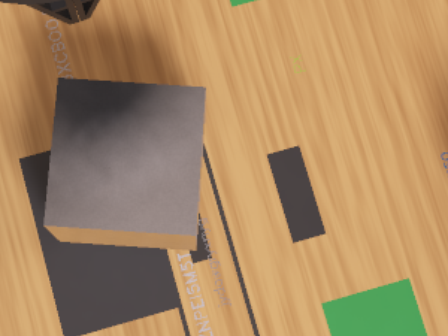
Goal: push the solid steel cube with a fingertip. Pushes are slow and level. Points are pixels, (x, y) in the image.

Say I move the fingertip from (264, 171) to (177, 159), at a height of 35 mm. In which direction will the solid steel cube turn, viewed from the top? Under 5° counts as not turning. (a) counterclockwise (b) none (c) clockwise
b
